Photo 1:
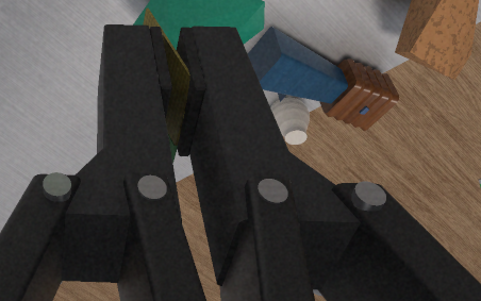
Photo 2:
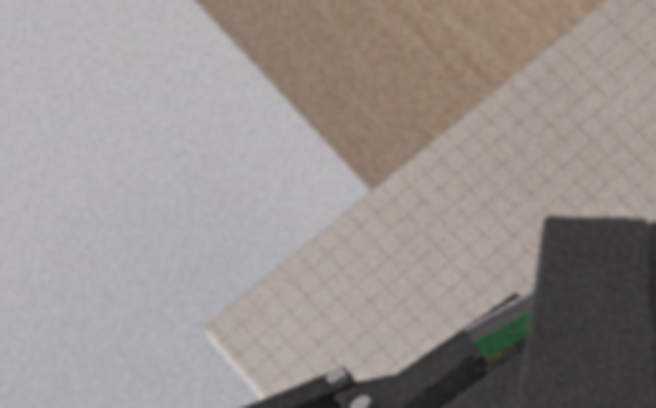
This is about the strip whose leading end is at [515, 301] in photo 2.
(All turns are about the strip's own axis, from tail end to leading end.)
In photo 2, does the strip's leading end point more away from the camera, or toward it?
toward
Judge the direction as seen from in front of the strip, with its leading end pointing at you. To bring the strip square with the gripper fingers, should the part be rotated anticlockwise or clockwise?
anticlockwise
